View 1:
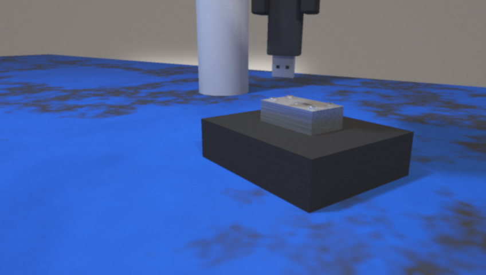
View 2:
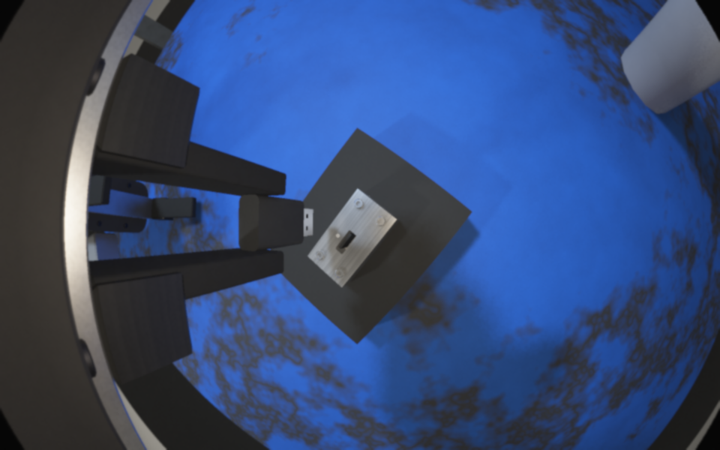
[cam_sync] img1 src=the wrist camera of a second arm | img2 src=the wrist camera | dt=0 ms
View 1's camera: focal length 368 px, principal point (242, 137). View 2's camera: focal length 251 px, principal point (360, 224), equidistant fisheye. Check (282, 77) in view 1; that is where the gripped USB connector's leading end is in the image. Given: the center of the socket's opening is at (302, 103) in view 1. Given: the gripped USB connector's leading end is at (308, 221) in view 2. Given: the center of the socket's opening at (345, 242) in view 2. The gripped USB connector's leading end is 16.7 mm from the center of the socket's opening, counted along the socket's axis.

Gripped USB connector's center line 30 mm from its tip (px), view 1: (285, 20)
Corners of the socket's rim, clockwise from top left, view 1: (292, 102), (298, 101), (313, 104), (307, 105)
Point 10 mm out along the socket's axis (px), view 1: (303, 86)
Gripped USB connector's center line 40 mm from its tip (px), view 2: (251, 222)
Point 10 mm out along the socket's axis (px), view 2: (338, 243)
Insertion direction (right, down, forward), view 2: [0.27, 0.01, 0.96]
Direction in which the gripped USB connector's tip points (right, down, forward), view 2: [0.29, -0.02, 0.96]
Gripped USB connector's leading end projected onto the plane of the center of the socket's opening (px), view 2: (323, 222)
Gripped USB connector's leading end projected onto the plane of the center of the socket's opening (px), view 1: (282, 106)
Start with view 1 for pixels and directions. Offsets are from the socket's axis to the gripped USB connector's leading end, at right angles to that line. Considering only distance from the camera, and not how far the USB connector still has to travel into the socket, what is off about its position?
It is too close to the camera
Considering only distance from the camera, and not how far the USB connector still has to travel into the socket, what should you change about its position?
Move it farther from the camera
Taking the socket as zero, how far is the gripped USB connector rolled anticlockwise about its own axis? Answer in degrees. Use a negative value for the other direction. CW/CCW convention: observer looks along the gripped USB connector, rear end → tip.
37
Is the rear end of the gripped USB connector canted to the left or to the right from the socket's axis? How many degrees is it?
Right, 1°
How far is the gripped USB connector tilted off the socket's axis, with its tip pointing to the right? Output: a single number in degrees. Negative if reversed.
-1
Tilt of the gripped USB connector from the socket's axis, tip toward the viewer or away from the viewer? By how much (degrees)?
Away, 1°
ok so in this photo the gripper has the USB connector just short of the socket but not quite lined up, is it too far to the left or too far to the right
too far to the left
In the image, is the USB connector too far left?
Yes
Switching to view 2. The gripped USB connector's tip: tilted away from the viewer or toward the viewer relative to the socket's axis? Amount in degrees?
Toward, 1°
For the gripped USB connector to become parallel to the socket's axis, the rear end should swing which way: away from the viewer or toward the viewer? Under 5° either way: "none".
none
